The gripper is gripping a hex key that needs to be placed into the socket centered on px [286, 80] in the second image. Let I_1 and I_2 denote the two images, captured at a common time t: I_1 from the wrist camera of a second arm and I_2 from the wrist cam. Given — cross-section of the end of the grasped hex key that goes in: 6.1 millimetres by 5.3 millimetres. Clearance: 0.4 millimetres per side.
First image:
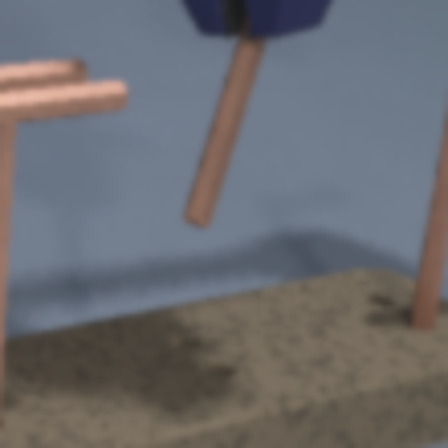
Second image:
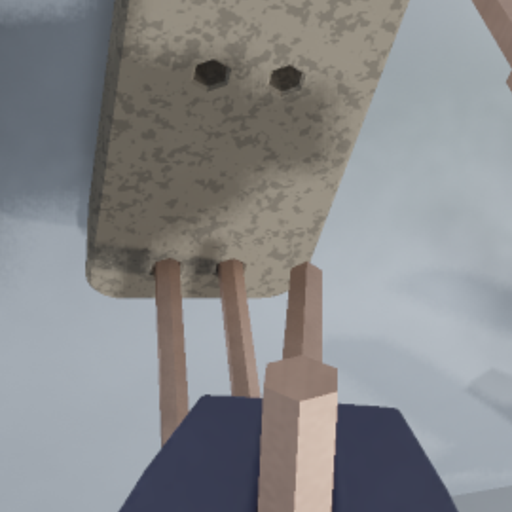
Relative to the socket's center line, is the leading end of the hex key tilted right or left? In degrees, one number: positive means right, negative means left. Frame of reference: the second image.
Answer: 6
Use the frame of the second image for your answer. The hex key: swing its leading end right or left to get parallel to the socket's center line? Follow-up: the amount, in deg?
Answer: Left, 6°
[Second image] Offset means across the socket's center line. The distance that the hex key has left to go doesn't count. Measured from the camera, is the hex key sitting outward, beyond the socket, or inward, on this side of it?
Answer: Outward
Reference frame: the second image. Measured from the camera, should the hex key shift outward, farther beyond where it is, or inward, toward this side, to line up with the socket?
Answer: Inward
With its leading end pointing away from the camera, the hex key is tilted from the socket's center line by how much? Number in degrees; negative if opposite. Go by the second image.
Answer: 32
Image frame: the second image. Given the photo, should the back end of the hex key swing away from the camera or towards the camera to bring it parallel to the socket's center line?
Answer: Away
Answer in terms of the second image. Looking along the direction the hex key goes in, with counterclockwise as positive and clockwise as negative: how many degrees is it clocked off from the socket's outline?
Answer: 9°
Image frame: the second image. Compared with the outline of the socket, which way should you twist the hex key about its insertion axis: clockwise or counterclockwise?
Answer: Twist it clockwise.
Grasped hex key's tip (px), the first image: x=195, y=223
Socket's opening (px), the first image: x=221, y=368
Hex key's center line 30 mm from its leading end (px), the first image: x=237, y=87
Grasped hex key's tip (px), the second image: x=306, y=277
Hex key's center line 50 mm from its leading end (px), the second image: x=295, y=484
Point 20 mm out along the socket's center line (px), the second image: x=304, y=156
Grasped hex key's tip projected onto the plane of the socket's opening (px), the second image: x=274, y=124
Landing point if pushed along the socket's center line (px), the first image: x=178, y=379
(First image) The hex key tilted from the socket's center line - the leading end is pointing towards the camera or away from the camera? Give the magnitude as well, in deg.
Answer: Towards, 31°
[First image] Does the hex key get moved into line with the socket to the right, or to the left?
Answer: right
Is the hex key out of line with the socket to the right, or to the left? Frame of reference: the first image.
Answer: left
